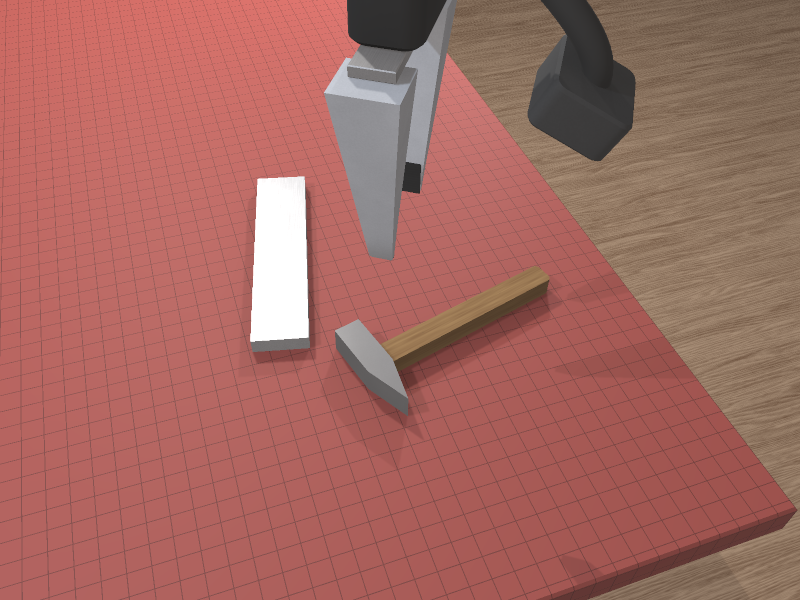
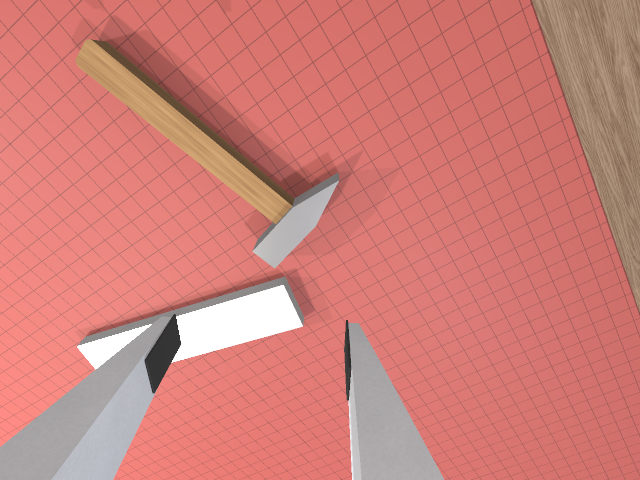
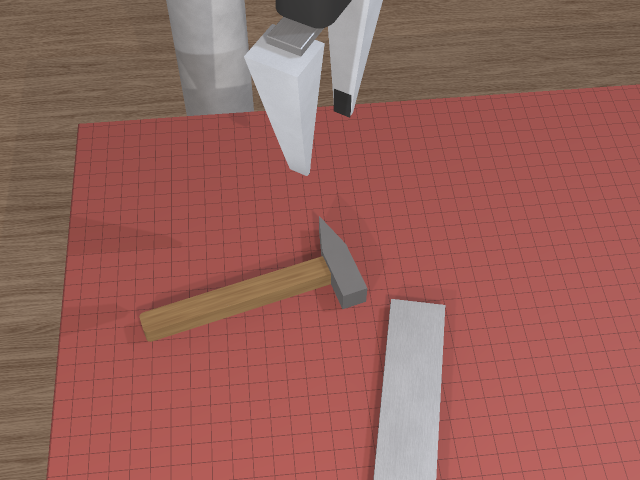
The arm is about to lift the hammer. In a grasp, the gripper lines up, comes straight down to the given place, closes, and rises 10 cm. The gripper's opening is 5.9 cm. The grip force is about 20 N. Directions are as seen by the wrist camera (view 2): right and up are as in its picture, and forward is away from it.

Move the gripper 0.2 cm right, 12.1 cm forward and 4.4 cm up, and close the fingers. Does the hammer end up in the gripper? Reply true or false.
false

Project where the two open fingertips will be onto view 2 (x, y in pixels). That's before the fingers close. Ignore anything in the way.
(250, 222) and (336, 224)

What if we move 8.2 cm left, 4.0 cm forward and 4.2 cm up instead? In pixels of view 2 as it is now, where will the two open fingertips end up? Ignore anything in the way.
(35, 219) and (161, 222)

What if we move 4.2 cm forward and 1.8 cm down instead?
(213, 344) and (338, 348)

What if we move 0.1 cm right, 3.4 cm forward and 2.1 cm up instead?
(209, 264) and (340, 268)

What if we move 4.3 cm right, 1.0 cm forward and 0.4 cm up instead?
(300, 313) and (455, 318)
